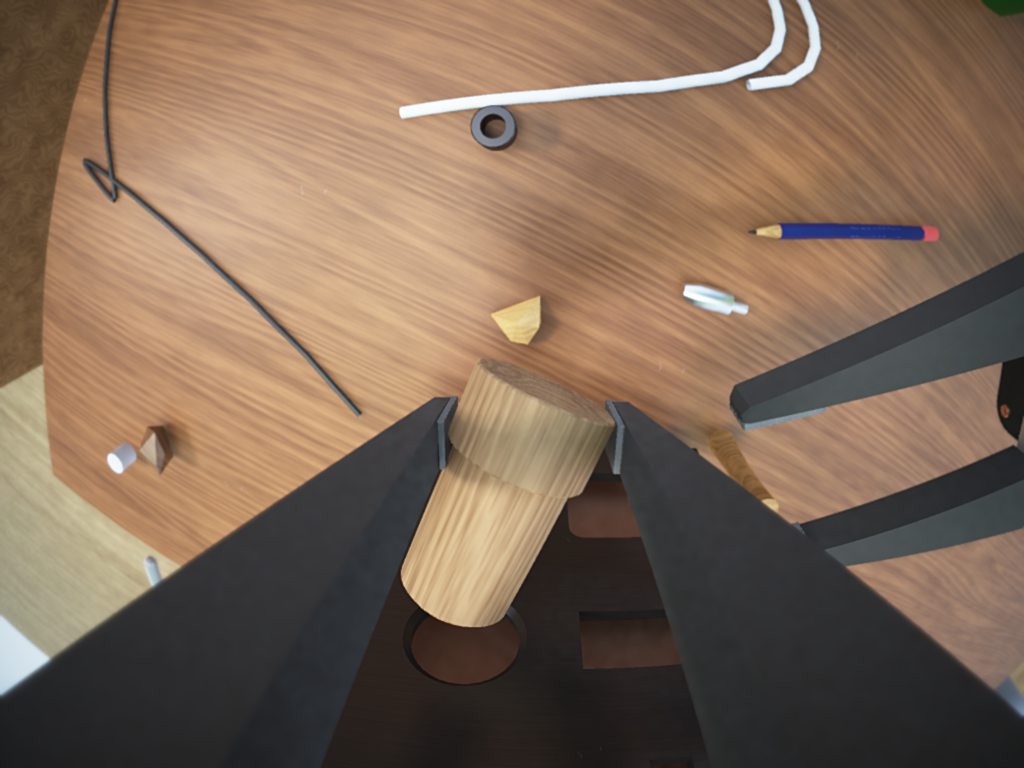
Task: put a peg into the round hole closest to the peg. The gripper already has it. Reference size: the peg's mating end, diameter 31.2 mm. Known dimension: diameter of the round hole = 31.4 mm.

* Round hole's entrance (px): (464, 635)
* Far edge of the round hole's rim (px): (460, 596)
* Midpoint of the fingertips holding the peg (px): (530, 418)
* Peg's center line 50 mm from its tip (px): (526, 436)
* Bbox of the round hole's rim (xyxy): [409, 595, 519, 680]
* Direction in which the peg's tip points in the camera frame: [-0.40, 0.90, 0.17]
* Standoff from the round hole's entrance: 12.2 mm
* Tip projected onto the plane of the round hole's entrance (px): (455, 619)
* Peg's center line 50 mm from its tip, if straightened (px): (438, 437)
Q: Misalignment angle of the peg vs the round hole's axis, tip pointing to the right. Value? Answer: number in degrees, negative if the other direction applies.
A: -24.8
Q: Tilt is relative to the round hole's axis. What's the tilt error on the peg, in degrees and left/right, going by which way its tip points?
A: 24.8° left
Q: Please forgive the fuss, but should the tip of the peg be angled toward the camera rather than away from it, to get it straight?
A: No
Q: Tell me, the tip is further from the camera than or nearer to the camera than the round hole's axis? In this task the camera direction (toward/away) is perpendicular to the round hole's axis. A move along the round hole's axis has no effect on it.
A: Further
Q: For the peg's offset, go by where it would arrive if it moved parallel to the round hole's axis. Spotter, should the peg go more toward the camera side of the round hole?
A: Yes
